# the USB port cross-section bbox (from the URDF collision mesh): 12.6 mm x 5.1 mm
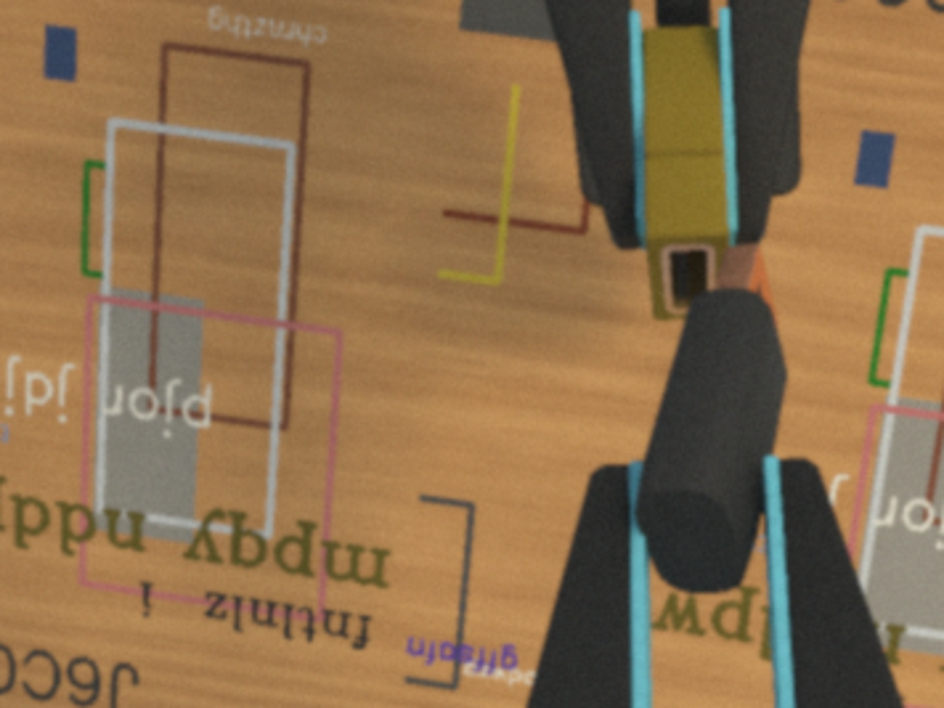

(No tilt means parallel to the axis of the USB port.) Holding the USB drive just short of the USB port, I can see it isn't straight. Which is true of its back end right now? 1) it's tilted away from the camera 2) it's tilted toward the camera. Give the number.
2
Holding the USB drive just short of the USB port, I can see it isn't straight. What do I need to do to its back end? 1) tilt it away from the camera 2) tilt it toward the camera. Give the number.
1
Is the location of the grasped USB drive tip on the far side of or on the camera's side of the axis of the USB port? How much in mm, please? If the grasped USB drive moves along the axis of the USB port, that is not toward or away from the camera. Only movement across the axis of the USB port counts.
Camera's side, 8 mm
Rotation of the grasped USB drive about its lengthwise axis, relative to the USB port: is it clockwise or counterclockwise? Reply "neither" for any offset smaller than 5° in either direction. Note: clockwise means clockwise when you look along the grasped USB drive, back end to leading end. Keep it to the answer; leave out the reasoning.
Counterclockwise
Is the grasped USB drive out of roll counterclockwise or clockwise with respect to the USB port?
Counterclockwise
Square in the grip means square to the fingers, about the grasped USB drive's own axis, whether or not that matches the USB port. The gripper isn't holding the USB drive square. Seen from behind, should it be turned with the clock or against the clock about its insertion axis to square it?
It should be turned with the clock.
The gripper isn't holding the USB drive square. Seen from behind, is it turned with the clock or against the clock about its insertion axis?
It's turned against the clock.
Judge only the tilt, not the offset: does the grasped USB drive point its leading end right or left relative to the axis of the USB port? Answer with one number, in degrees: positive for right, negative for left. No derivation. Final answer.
11
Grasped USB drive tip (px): (752, 285)
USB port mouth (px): (689, 280)
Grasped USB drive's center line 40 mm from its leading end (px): (699, 507)
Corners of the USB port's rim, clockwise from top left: (668, 250), (707, 249), (708, 308), (672, 309)
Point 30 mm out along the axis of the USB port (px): (695, 475)
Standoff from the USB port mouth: 8 mm
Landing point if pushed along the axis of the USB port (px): (749, 238)
